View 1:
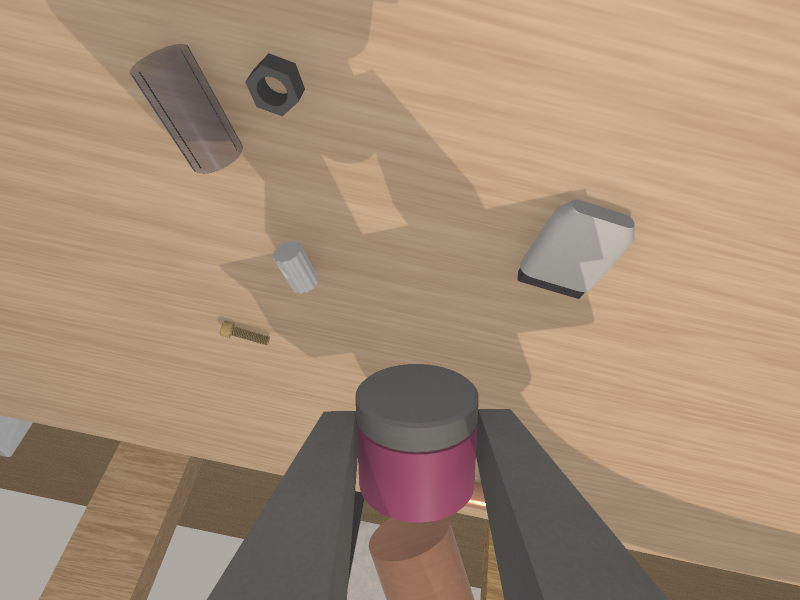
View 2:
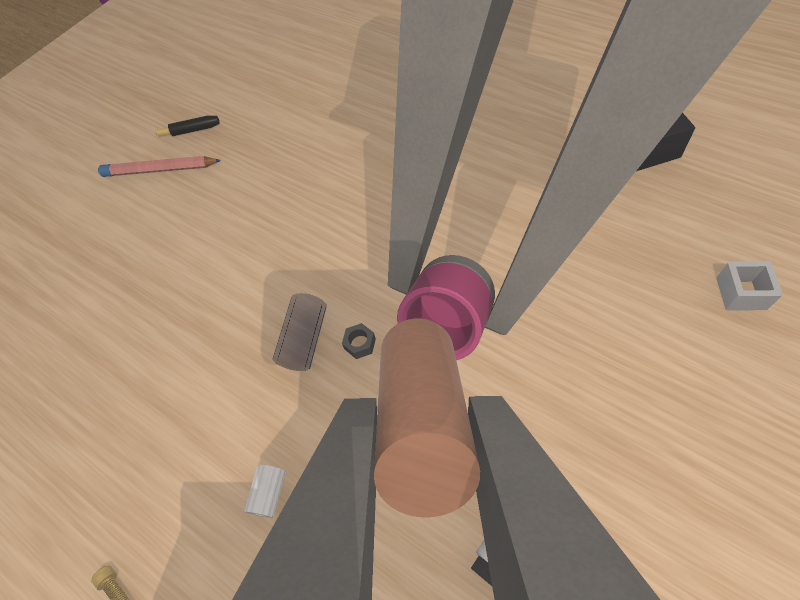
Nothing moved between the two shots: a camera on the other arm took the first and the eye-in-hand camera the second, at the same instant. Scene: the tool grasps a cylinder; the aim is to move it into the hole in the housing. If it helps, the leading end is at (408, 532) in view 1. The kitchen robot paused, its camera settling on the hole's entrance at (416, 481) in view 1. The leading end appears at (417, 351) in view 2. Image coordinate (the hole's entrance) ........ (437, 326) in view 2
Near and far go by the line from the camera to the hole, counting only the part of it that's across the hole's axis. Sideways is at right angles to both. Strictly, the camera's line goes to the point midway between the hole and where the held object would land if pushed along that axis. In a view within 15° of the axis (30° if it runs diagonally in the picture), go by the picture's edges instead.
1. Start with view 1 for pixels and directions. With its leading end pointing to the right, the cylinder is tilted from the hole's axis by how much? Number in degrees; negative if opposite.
-17.0
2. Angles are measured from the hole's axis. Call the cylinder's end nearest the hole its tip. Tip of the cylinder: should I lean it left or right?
Right.
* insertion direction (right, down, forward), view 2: [0.33, -0.47, 0.82]
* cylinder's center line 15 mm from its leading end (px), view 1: (426, 587)
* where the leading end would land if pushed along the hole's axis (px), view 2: (432, 323)
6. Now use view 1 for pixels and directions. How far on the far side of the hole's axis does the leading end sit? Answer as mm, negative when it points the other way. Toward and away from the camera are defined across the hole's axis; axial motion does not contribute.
0.0
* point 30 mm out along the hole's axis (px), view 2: (406, 386)
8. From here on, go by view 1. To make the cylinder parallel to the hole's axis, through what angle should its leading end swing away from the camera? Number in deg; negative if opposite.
-12.3
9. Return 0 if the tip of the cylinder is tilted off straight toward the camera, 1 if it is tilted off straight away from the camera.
1
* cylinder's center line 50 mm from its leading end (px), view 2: (426, 474)
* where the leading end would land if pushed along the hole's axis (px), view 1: (408, 481)
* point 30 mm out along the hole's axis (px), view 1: (416, 579)
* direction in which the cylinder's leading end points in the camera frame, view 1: [-0.30, -0.95, -0.12]
